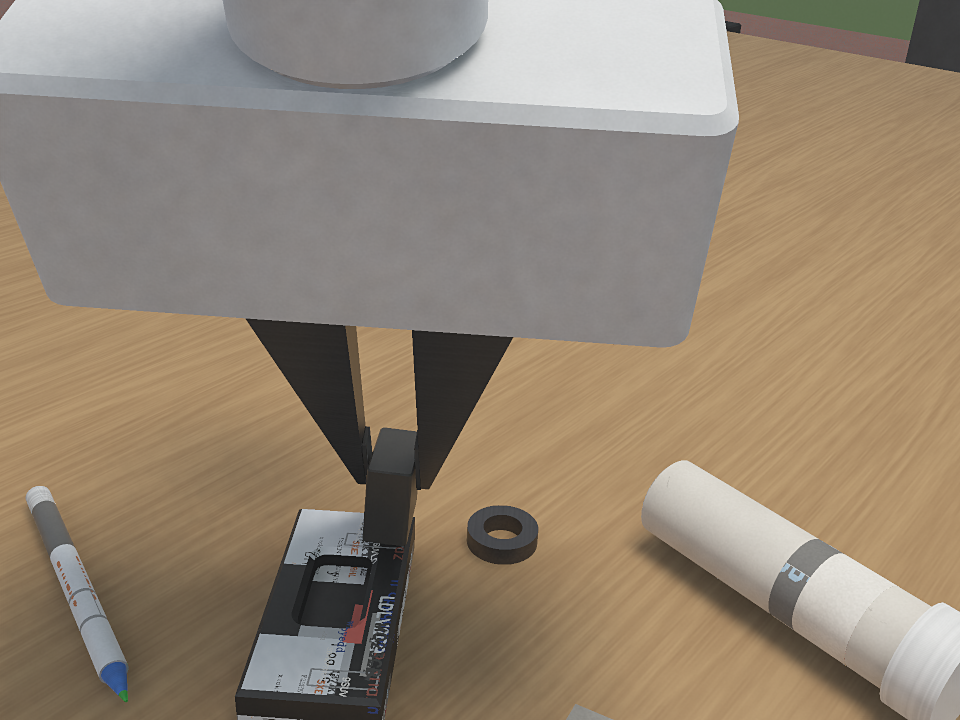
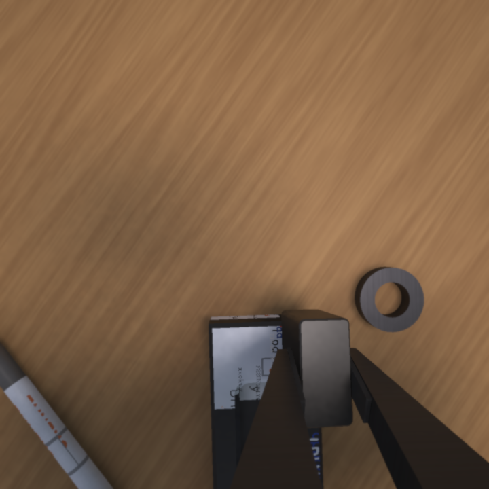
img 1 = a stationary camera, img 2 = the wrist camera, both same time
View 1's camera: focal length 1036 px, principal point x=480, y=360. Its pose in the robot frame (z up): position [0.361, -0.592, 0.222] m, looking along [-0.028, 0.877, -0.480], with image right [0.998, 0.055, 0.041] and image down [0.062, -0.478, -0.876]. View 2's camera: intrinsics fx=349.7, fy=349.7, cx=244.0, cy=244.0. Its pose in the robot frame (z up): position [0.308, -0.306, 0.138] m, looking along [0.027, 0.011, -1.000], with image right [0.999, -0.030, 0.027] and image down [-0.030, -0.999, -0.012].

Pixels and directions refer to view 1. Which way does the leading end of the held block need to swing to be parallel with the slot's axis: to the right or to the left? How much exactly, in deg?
right, 4 degrees
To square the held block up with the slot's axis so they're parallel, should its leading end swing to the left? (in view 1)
no
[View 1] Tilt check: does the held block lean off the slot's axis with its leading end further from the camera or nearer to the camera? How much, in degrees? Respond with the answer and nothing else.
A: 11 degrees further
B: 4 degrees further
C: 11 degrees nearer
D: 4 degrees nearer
D
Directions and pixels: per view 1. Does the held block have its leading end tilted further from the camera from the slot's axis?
no
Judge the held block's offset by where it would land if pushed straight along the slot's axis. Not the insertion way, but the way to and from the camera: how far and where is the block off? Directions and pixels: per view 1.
24.4 mm too far from the camera
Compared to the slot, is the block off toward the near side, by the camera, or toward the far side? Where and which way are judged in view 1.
Toward the far side, 24.4 mm.
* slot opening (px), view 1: x=336, y=585
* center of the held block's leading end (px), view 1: x=390, y=520
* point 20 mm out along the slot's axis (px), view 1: x=334, y=529
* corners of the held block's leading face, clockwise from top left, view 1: x=377, y=495, x=415, y=500, x=404, y=546, x=363, y=541
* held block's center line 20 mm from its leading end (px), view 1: x=394, y=463
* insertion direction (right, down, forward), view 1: [-0.04, 0.88, 0.48]
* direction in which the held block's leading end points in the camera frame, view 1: [-0.10, 0.90, 0.41]
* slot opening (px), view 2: x=266, y=430
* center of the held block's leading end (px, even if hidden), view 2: x=302, y=351
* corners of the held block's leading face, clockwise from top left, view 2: x=282, y=311, x=319, y=310, x=322, y=392, x=284, y=393
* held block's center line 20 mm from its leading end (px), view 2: x=321, y=367
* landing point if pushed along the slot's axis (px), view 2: x=300, y=348
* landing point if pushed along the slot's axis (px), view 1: x=390, y=529
